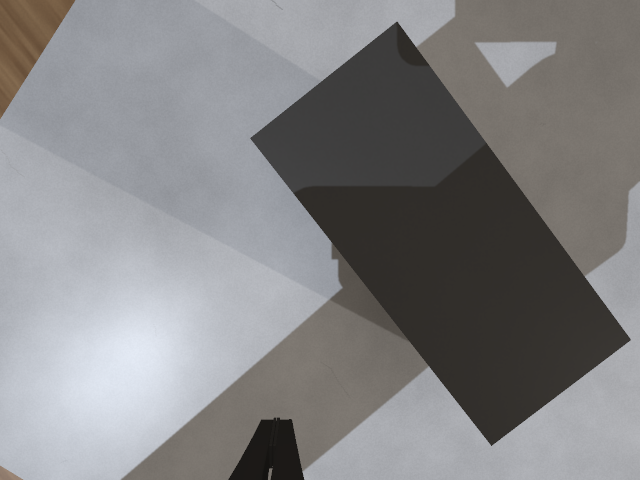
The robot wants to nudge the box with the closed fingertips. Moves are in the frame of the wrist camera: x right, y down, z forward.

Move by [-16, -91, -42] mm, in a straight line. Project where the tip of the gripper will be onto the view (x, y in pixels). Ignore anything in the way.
[185, 95]

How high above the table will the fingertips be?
93 mm

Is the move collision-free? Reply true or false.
true

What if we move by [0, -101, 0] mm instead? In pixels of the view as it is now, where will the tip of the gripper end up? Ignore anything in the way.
[276, 108]
